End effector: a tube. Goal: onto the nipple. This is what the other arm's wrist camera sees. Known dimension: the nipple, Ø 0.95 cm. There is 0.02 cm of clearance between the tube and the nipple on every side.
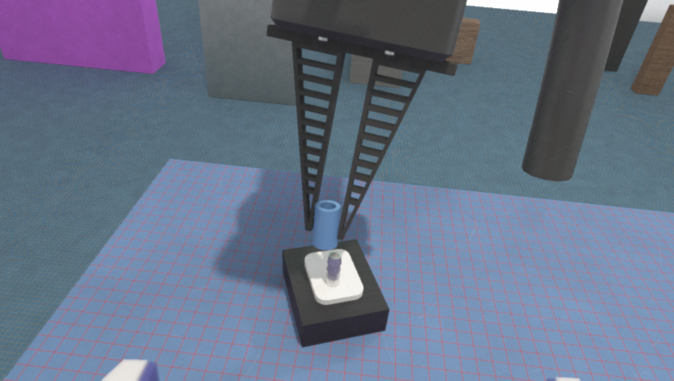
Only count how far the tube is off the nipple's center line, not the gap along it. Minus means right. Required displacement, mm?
-6.8 mm

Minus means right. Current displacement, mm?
6.8 mm

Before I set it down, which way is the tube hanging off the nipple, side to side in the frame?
Left

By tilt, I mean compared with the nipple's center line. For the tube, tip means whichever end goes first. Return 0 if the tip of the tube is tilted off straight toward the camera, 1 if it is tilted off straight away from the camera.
0

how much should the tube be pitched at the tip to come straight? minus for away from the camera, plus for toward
-11.6°

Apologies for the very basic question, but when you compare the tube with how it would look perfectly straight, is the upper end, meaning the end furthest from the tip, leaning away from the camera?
Yes

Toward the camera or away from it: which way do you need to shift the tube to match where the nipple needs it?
Toward
